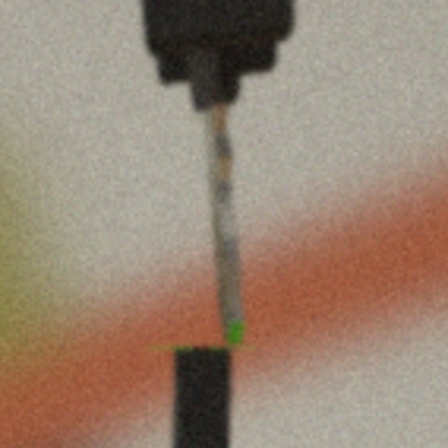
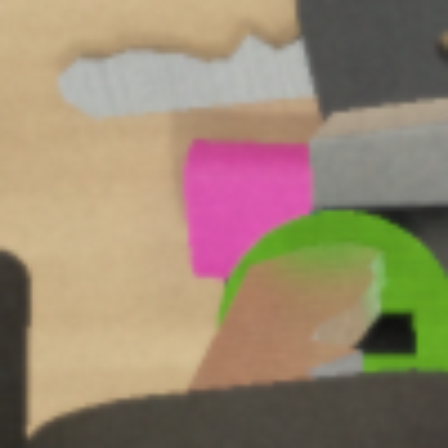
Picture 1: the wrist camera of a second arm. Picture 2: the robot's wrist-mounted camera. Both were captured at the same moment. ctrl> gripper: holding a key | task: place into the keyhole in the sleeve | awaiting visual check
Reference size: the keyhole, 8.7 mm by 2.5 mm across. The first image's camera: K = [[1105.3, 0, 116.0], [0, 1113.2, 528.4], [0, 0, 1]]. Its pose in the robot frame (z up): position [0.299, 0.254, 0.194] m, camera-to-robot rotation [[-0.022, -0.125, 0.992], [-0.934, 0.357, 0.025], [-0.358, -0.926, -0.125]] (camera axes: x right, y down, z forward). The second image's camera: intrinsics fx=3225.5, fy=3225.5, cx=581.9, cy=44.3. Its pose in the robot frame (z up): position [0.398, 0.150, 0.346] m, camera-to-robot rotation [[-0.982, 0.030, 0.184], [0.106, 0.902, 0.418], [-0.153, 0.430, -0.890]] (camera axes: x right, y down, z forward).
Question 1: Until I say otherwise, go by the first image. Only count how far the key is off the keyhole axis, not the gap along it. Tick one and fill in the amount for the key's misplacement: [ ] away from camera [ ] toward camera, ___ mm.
Away from camera, 0.6 mm
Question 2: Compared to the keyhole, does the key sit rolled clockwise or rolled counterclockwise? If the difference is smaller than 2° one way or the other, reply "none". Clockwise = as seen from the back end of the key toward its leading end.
counterclockwise
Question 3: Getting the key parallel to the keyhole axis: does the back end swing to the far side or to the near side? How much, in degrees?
far side, 6°
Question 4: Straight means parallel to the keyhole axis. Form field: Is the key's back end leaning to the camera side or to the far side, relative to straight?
The back end leans 6° to the camera side.
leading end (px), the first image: (234, 343)
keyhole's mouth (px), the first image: (201, 347)
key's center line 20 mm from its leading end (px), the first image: (221, 183)
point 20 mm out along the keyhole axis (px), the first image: (203, 187)
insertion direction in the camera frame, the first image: [0.00, 0.98, 0.18]
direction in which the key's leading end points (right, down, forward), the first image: [0.11, 0.96, 0.27]
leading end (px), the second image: (331, 260)
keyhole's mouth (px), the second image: (339, 334)
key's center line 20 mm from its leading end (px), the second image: (289, 359)
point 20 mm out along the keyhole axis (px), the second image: (260, 401)
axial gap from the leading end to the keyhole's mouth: 0.5 mm
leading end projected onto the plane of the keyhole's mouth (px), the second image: (333, 258)
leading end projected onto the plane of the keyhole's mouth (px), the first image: (234, 347)
